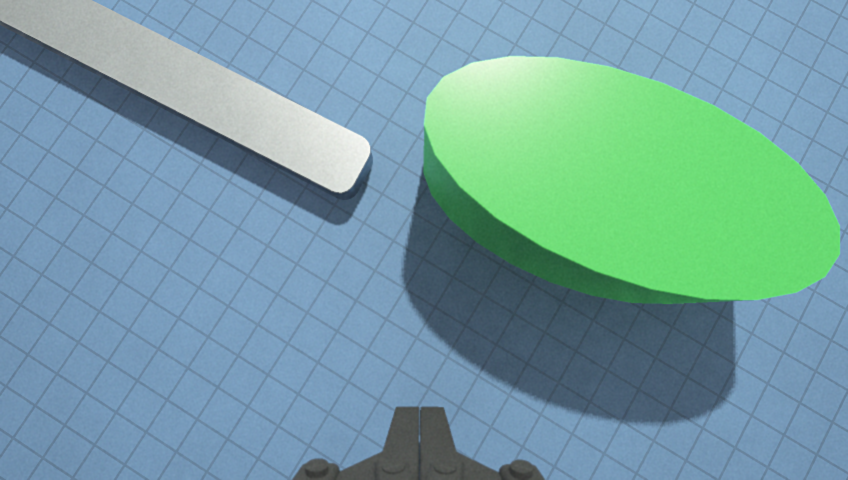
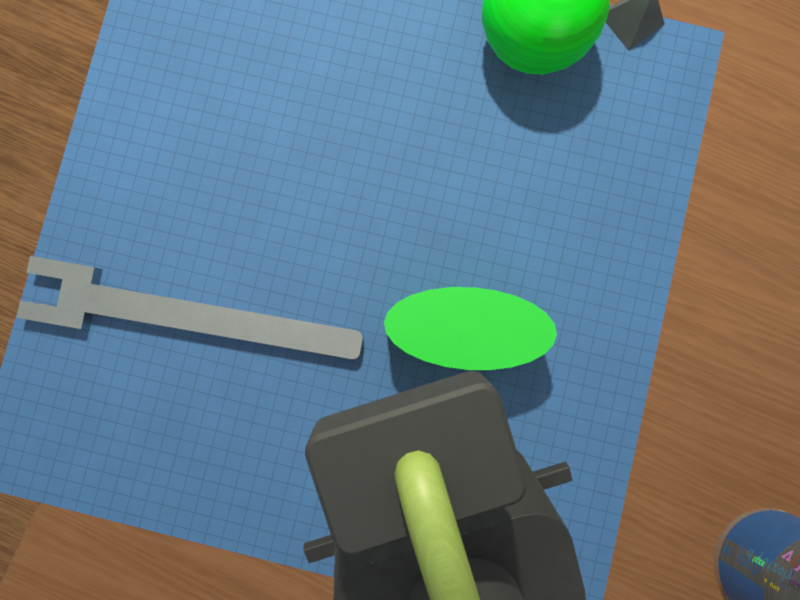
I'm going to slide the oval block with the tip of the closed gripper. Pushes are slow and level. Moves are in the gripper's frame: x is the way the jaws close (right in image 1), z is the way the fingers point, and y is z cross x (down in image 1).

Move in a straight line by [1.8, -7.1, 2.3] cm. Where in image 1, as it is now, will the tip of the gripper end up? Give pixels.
[487, 156]

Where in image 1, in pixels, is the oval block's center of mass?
[599, 195]

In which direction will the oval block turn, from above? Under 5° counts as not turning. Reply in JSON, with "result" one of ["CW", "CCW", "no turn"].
{"result": "CW"}
